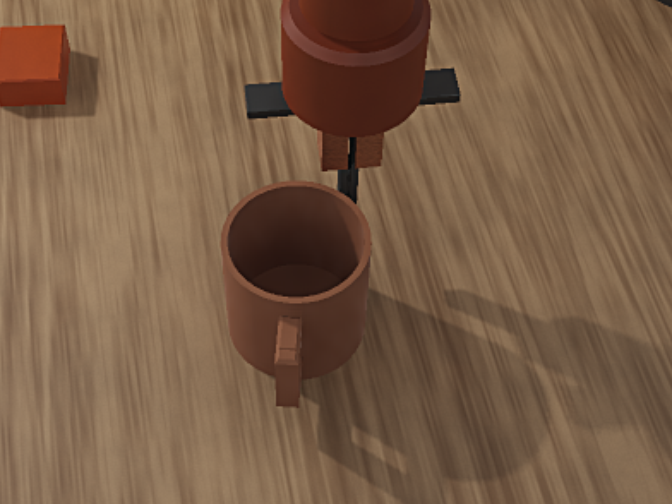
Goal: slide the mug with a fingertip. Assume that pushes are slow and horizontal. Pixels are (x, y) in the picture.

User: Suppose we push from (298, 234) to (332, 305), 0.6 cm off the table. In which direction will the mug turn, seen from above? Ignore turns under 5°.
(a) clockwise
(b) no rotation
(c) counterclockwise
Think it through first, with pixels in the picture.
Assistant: In the picture, it goes mostly down.
The center of mass is at (295, 297). Projected to the push's height, it's at (295, 323).
The push's line passes right of the center of mass.
Pushing down, right of the center of mass, turns it clockwise.
Answer: a
